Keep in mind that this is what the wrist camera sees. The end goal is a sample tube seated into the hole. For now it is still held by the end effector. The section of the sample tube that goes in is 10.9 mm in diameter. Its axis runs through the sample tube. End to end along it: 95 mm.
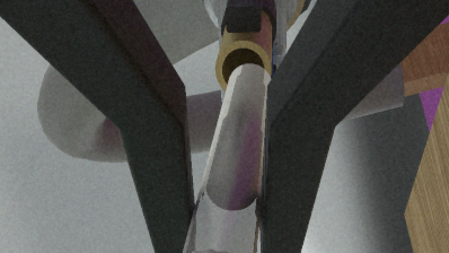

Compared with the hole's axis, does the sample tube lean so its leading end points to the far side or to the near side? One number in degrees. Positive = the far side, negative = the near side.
-1
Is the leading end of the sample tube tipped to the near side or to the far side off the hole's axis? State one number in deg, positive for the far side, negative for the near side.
-1
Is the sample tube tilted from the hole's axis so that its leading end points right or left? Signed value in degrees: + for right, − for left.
+2
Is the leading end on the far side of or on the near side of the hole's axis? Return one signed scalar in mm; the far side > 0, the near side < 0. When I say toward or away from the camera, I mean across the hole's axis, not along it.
-3.4
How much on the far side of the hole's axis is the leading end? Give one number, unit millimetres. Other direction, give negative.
-3.4
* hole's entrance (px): x=243, y=70
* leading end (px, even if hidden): x=250, y=85
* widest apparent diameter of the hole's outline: 44 px
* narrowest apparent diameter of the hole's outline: 42 px
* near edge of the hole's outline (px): x=245, y=48
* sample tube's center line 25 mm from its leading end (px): x=243, y=125
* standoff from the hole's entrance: 22.1 mm
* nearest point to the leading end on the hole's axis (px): x=239, y=97
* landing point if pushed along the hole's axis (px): x=252, y=58
